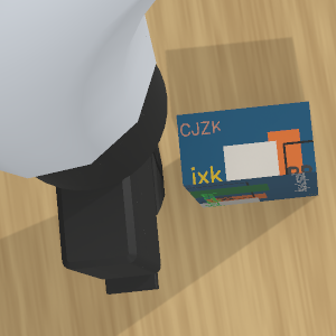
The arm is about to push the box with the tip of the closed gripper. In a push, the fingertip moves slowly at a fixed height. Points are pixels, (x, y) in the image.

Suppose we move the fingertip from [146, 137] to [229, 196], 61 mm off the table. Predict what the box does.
It slides, and turns counterclockwise by about 25° (seen from above).
